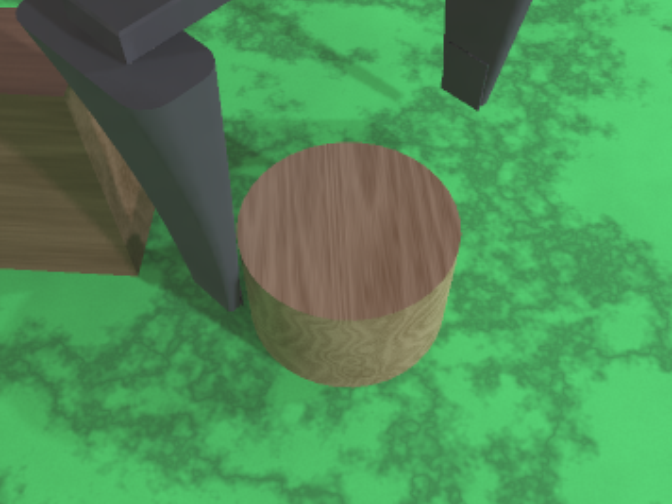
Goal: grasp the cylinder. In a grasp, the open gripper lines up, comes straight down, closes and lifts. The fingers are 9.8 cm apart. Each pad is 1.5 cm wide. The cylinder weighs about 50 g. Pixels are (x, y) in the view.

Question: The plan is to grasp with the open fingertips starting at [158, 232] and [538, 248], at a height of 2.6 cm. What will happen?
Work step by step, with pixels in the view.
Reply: Way in: clear.
The fingers overlap it by 0.9 cm from their tips.
Width at the pads: 5.4 cm
Once gripped, the pads press on it head-on.
Weight: about 50 g
Center of mass: [347, 265], 0.2 cm horizontally from the middle of where it's gripped
The pads can hold that.
Answer: It's held firmly, and lifts cleanly.
